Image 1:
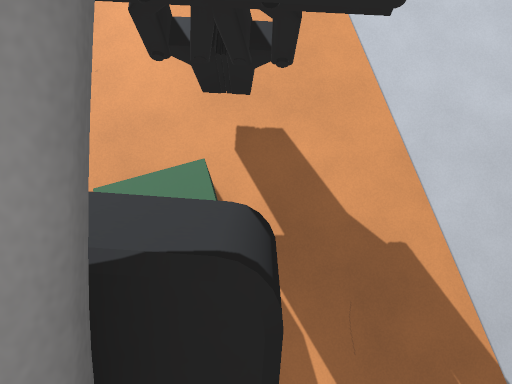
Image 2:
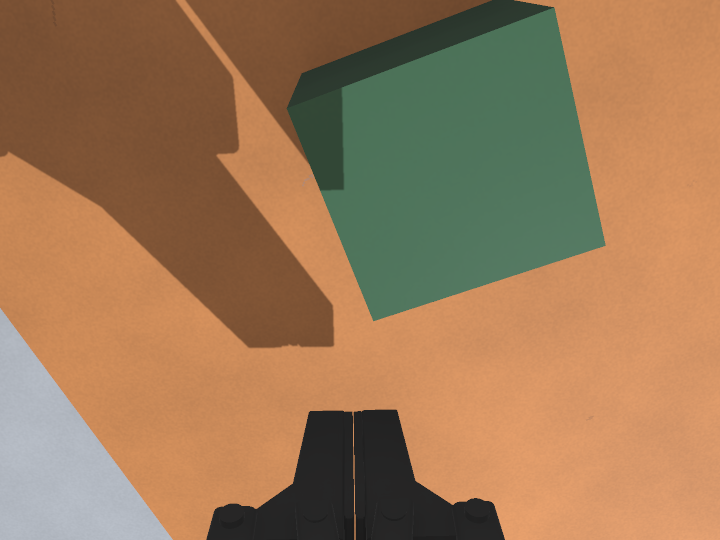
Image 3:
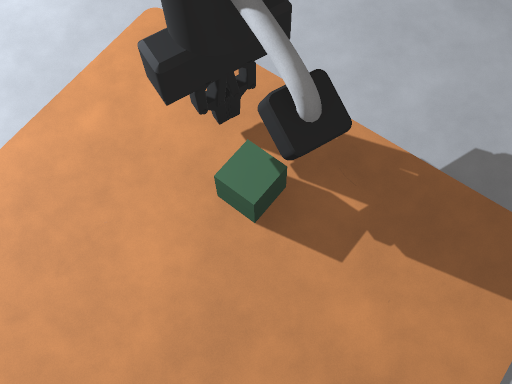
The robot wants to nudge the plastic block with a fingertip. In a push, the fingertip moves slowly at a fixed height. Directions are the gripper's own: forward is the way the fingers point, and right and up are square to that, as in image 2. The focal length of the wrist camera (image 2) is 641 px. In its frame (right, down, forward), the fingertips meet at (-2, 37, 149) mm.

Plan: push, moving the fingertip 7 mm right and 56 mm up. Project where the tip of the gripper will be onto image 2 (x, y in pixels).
(387, 200)

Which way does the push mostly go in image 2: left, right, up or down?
up

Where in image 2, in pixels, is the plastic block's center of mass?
(439, 151)

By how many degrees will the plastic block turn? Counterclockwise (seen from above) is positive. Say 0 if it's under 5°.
-16
